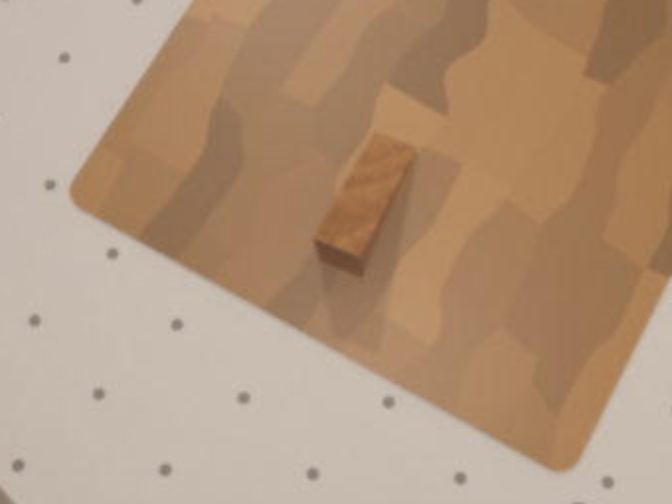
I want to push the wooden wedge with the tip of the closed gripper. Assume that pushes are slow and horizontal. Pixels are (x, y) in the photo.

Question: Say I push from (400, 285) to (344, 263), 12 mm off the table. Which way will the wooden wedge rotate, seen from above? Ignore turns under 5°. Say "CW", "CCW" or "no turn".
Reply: CW
